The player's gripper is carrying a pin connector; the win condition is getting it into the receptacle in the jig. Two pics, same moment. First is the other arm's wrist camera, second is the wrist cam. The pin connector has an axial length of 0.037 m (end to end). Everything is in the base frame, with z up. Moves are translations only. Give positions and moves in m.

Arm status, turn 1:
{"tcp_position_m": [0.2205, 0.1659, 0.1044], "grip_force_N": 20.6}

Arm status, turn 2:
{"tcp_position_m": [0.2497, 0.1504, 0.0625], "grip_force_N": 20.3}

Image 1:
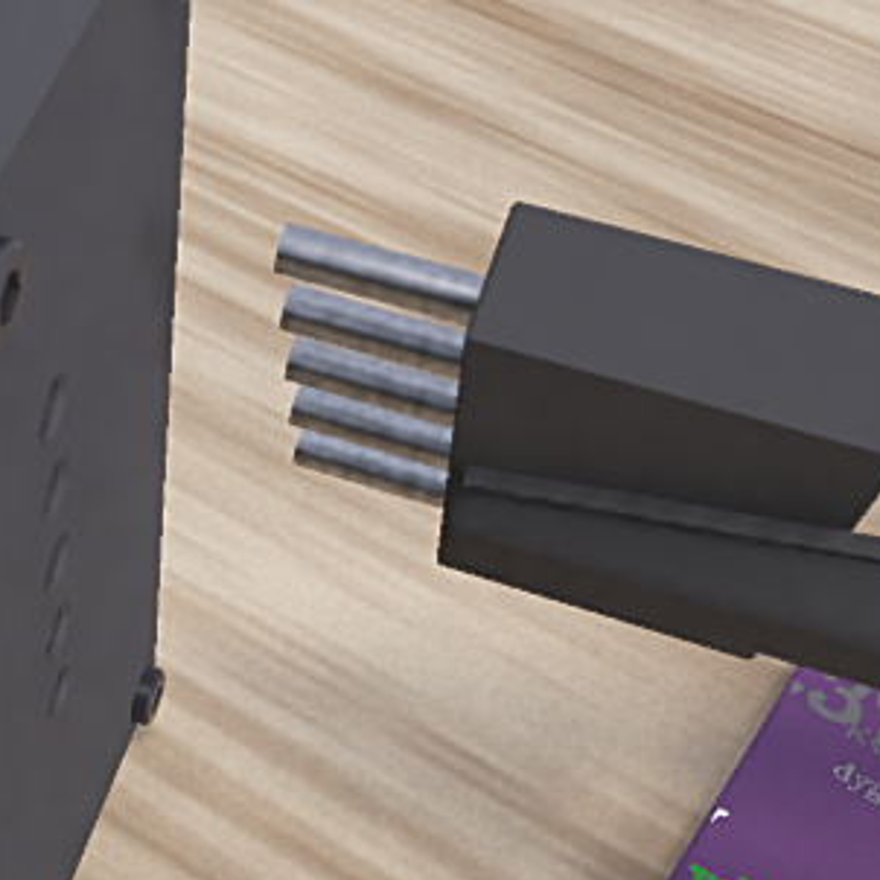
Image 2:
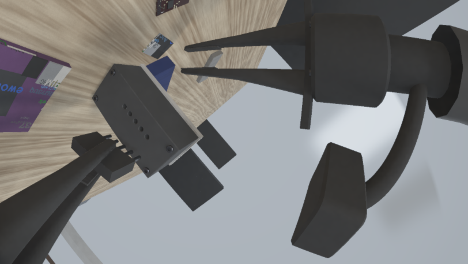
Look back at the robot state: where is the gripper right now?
[0.2497, 0.1504, 0.0625]
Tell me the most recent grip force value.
20.3 N
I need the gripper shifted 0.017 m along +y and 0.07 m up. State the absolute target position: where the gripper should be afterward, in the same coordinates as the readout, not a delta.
[0.2497, 0.1674, 0.1325]
